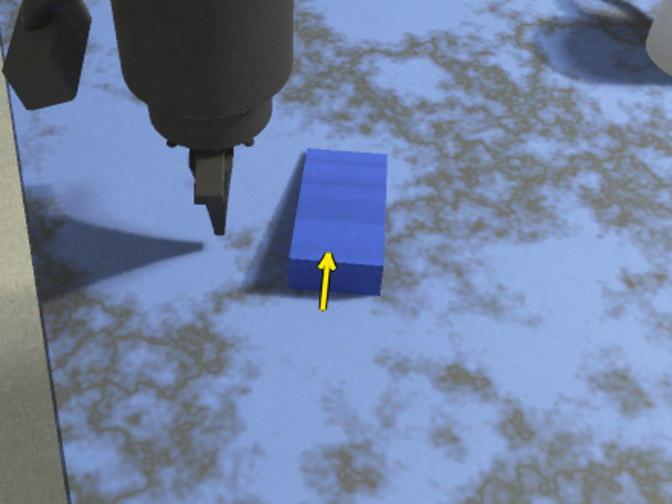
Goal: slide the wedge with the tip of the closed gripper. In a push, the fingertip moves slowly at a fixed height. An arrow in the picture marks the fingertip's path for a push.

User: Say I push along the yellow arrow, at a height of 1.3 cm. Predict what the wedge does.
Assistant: It slides along with almost no turn.
